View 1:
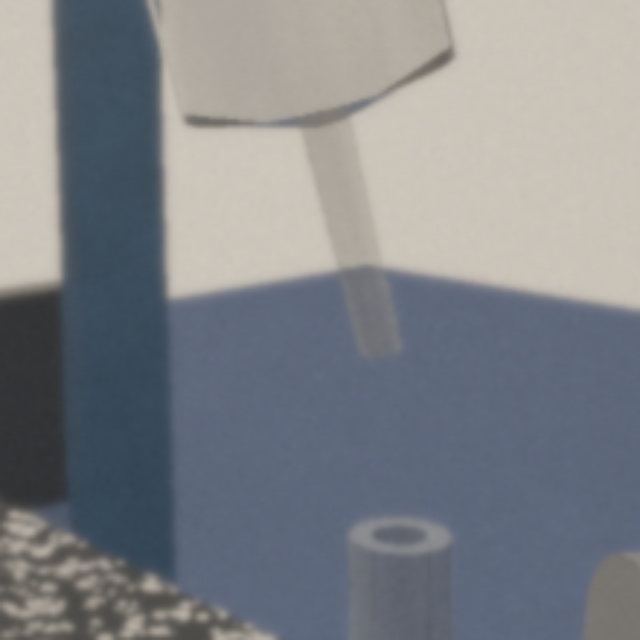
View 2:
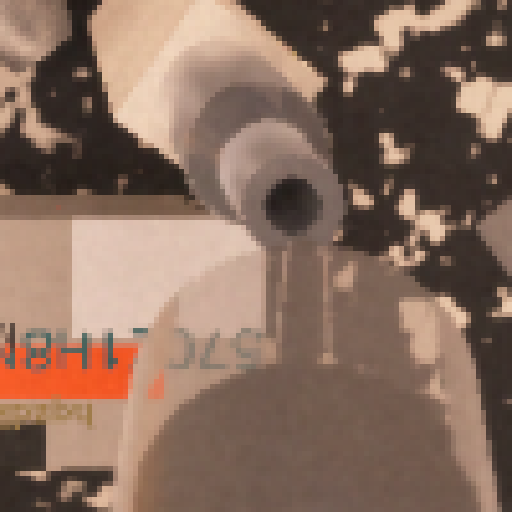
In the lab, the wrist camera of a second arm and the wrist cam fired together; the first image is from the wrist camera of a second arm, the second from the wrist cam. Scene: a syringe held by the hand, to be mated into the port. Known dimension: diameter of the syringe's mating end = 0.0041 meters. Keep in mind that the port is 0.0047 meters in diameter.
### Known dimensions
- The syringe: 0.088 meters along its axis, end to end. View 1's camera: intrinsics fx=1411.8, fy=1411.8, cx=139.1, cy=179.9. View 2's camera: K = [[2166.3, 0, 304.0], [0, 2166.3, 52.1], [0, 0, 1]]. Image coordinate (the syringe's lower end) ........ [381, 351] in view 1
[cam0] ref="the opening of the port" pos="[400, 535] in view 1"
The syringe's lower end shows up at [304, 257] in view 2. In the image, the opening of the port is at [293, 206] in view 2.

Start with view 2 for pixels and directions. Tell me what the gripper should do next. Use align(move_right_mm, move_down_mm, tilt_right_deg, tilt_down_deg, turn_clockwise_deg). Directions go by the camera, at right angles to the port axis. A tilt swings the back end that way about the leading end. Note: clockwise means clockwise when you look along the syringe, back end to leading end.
align(1.0, -1.1, 7, -13, 0)
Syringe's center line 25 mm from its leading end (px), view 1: [309, 57]
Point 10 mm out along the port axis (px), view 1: [399, 418]
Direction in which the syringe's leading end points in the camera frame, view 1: [0.26, 0.94, 0.20]
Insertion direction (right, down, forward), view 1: [0.03, 0.99, 0.11]
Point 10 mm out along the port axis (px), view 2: [308, 228]
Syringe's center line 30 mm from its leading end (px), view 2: [304, 460]
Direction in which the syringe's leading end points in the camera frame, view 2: [0.00, -0.32, 0.95]
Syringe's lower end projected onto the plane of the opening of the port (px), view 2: [281, 220]
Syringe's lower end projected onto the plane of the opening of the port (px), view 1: [383, 536]
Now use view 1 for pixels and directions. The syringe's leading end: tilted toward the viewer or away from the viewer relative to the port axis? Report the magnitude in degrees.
Away, 8.2°
